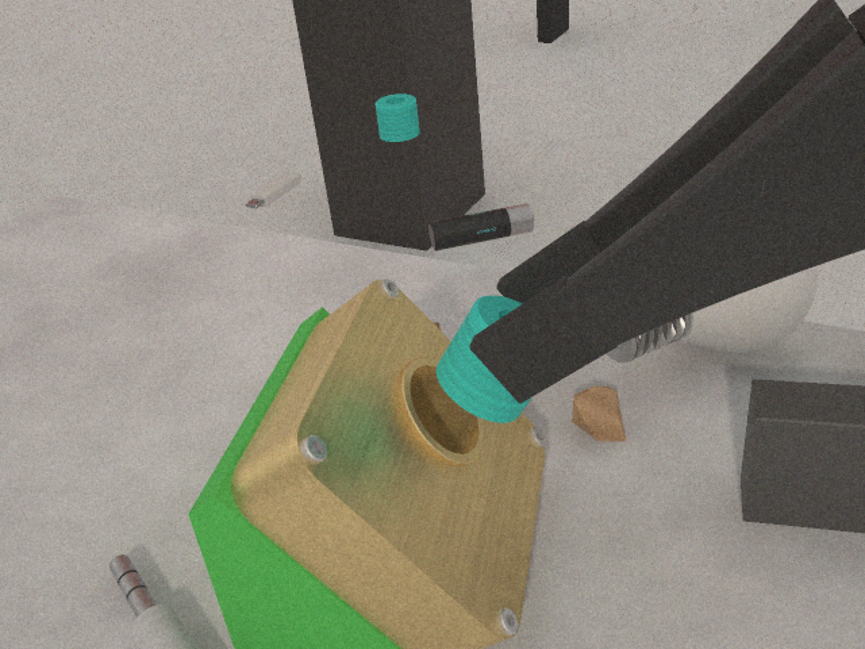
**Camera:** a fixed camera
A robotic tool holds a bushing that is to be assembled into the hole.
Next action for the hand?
Tilt the bushing's rear end 22 deg toward the bottom of the picture and 3 deg to the far side, pivoting on its leading end. Shift the bushing 0.9 mm to the far side. Then guide it straight in.
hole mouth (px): (445, 408)
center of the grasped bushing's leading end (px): (479, 388)
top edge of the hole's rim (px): (419, 366)
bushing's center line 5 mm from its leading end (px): (488, 374)
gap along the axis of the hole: 13.2 mm
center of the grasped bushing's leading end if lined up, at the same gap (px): (480, 387)
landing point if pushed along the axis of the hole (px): (444, 410)
